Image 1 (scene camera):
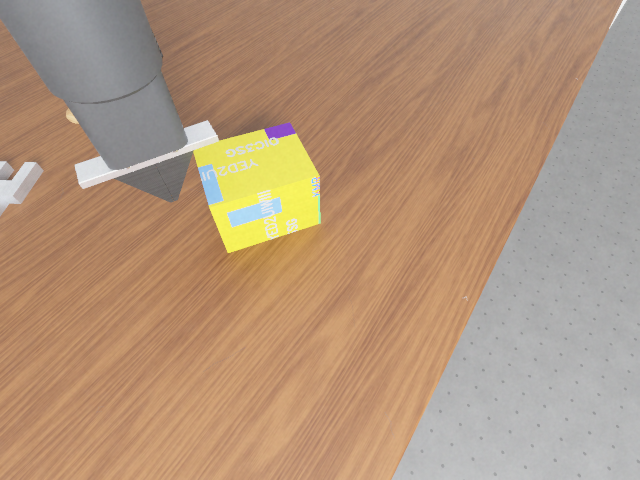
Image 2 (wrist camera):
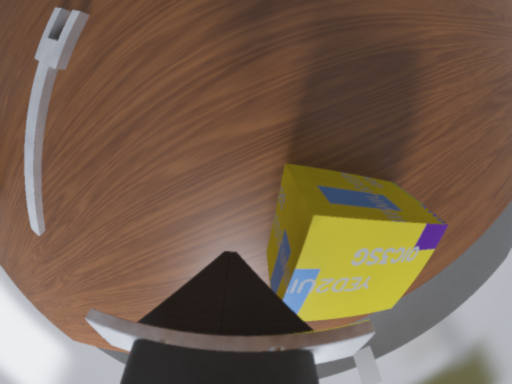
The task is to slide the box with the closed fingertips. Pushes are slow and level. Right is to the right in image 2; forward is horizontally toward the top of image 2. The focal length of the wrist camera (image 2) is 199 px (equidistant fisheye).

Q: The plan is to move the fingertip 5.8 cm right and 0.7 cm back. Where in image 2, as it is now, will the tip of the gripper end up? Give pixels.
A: (337, 259)

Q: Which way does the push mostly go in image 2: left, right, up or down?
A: right

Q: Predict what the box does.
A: It slides along with almost no turn.
